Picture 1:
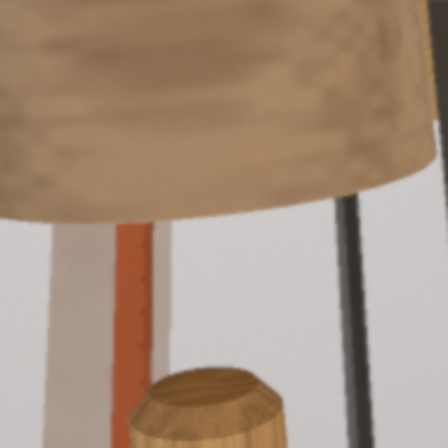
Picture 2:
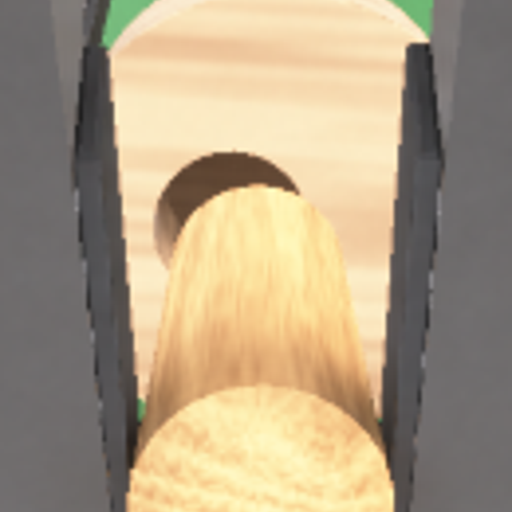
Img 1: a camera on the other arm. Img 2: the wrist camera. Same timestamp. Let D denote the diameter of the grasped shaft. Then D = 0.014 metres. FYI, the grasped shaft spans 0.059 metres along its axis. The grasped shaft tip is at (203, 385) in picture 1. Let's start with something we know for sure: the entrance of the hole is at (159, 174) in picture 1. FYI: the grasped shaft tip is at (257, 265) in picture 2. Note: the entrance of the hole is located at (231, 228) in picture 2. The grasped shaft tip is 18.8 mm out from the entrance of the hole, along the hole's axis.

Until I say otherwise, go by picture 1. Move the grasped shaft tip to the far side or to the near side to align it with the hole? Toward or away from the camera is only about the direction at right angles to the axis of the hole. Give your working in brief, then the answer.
Picture 1: leading end at (203, 385), hole at (159, 174)
Picture 2: leading end at (257, 265), hole at (231, 228)
Let g be the gap along the axis, d the offset away from picture 1's camera, and s the offset to the right in picture 1
s ≈ 2.2 mm
In picture 1 it looks 18.8 mm out along the axis: 0.99 g - 0.15 d = 18.8
In picture 2 it looks 2.9 mm out along the axis: 0.21 g + 0.97 d + 0.13 s = 2.9
Solving: g = 18.8 mm, d = -1.4 mm
Answer: far side
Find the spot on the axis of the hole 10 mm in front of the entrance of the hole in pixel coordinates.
(170, 284)
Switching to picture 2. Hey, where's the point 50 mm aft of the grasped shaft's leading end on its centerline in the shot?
(260, 467)
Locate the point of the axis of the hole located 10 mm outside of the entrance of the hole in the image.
(229, 252)
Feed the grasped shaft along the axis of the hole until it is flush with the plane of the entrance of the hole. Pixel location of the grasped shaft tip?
(257, 218)
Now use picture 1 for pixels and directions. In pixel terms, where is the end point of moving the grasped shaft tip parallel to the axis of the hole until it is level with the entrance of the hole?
(183, 174)
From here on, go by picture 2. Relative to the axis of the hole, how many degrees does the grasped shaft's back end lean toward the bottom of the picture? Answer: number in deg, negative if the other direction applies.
0
